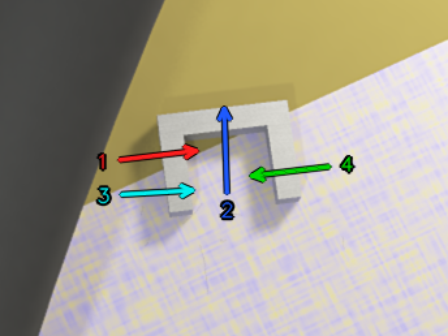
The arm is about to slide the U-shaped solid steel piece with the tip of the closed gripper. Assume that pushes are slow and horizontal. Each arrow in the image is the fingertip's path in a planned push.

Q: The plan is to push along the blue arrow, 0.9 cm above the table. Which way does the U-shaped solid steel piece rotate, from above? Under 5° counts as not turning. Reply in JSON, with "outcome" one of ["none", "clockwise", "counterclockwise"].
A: {"outcome": "none"}

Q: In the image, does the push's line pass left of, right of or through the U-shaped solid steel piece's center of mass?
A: Through it

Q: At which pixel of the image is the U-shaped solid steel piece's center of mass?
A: (226, 147)

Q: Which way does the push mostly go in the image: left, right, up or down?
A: up
